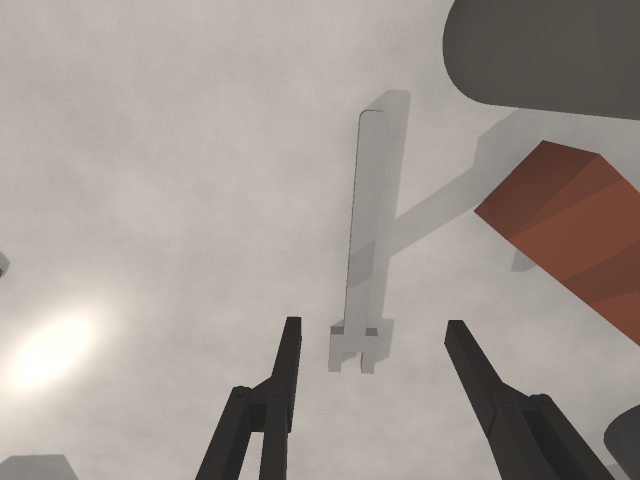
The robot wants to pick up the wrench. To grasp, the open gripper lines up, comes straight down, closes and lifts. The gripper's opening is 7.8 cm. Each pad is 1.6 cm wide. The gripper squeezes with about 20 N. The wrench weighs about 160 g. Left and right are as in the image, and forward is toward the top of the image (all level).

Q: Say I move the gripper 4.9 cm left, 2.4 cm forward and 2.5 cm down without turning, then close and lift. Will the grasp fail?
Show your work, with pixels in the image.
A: Open fingertips: [220, 266] and [353, 268]
Their height above the table: 0.4 cm
Way in: a finger hits the wrench at [368, 260].
Answer: Yes
